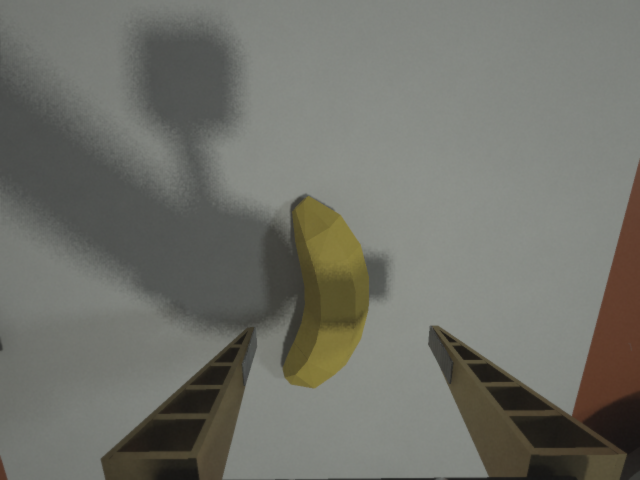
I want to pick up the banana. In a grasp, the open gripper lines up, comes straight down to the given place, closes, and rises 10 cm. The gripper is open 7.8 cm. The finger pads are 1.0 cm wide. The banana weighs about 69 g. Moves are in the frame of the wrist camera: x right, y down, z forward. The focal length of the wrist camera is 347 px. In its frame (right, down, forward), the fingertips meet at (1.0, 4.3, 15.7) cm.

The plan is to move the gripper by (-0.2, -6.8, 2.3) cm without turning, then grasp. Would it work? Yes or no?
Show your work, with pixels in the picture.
Open fingertips: (261, 193) and (411, 191)
Their height above the table: 1.0 cm
Way in: clear.
The fingers overlap it by 0.2 cm from their tips.
They only catch its edge, so the first finger pushes it aside.
Answer: No

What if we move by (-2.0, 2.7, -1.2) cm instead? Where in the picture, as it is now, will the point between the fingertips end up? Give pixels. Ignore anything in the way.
(296, 409)

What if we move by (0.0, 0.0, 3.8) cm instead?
(338, 317)

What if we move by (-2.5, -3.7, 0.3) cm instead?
(288, 254)

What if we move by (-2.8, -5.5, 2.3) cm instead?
(285, 218)

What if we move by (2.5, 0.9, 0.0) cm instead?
(398, 356)

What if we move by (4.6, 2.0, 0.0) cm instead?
(444, 380)

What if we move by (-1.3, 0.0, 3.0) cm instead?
(314, 320)
